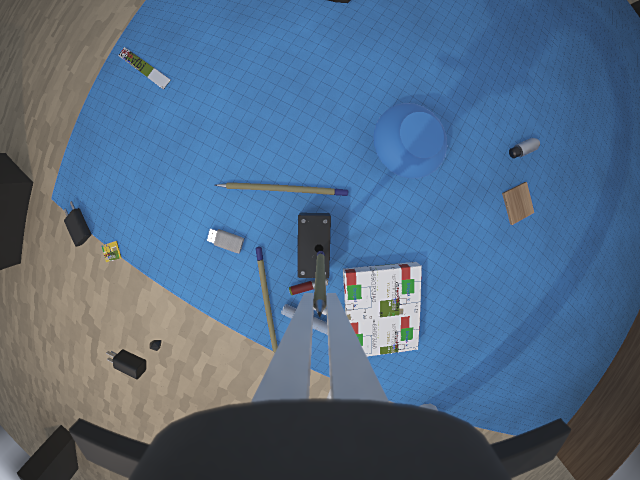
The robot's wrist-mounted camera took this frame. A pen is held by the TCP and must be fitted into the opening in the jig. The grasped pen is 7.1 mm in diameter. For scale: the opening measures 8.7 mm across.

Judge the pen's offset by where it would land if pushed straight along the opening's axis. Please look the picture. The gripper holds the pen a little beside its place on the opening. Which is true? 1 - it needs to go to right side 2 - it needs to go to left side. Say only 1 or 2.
2

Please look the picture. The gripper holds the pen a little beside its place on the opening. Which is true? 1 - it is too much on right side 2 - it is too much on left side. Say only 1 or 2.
1

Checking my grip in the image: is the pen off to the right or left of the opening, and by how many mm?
Right, 1.7 mm

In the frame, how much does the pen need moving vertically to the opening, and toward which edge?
5.3 mm, toward the top edge

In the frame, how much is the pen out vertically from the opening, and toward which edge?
5.3 mm, toward the bottom edge

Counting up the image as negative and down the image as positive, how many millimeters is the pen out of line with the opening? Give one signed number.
+5.3 mm
